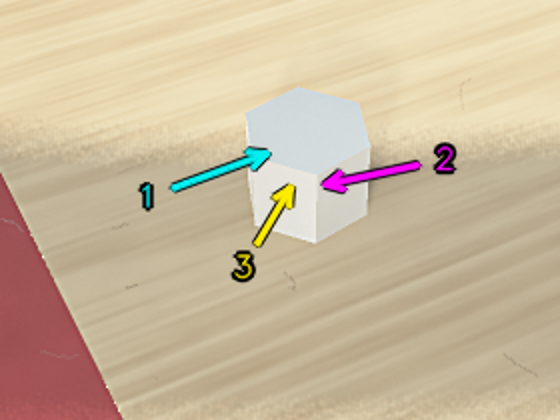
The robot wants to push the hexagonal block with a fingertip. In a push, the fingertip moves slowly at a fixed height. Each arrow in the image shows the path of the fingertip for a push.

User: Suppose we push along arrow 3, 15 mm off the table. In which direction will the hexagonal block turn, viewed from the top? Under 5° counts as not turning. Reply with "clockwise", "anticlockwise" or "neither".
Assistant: neither
